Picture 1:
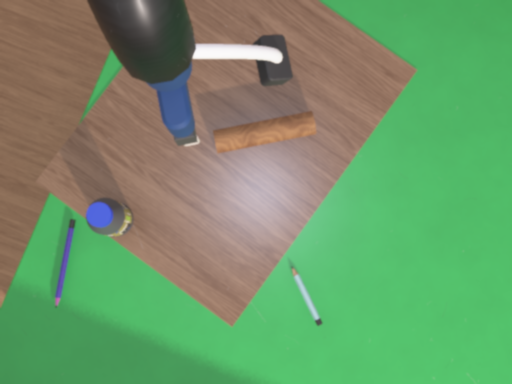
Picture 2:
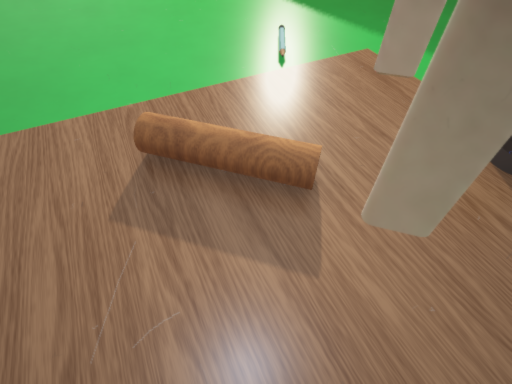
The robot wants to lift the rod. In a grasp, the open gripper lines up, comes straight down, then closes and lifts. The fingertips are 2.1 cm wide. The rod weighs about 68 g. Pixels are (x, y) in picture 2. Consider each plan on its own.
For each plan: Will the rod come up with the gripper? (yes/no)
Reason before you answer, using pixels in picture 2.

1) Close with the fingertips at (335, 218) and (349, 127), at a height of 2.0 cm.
Way in: clear.
Between the pads: nothing. They close 0.7 cm to the side of it.
Answer: no

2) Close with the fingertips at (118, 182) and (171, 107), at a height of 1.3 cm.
Way in: clear.
The fingers overlap it by 1.9 cm from their tips.
Width at the pads: 3.2 cm
Once gripped, the pads press on it head-on.
Weight: about 68 g
Center of mass: (226, 149), 6.4 cm horizontally from the middle of where it's gripped
The pads can hold that.
Answer: yes
